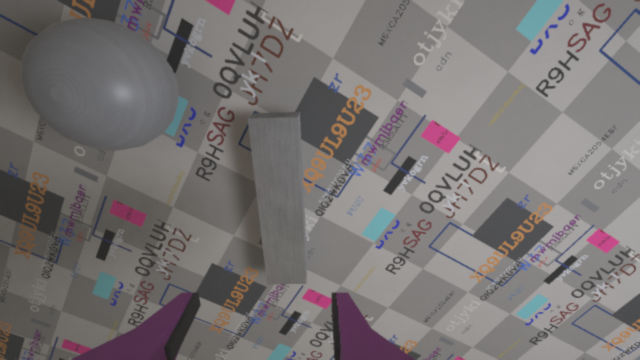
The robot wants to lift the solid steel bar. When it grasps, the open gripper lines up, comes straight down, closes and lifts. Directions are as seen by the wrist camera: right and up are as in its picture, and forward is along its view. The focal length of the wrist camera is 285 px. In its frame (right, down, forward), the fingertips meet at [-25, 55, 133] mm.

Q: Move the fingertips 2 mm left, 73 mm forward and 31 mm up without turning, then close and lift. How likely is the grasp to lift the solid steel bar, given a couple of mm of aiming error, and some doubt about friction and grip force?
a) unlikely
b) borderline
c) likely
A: b
